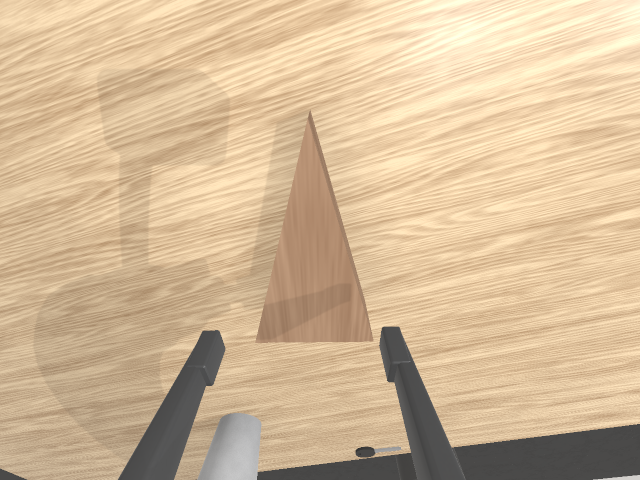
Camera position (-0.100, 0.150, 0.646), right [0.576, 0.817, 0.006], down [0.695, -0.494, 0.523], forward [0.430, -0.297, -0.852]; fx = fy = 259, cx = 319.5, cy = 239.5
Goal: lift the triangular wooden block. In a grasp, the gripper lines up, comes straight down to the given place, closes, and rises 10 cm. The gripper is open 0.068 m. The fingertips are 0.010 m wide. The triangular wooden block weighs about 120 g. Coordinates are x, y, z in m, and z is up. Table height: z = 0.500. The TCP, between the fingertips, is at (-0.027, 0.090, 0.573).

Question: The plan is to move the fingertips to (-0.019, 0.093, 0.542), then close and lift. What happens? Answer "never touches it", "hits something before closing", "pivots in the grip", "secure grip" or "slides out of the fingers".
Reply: never touches it

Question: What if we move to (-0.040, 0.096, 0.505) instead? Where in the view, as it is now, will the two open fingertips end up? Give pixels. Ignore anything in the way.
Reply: (248, 233) and (357, 230)

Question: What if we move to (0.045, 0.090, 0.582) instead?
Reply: (318, 426) and (448, 424)

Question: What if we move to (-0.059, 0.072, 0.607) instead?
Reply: (61, 405) and (298, 400)

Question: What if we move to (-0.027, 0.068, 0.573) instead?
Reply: (189, 357) and (338, 354)

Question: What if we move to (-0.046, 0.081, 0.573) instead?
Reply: (175, 323) and (340, 319)

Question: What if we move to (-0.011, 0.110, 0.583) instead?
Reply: (280, 362) and (448, 359)

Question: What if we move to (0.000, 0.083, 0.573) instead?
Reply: (254, 373) and (394, 370)
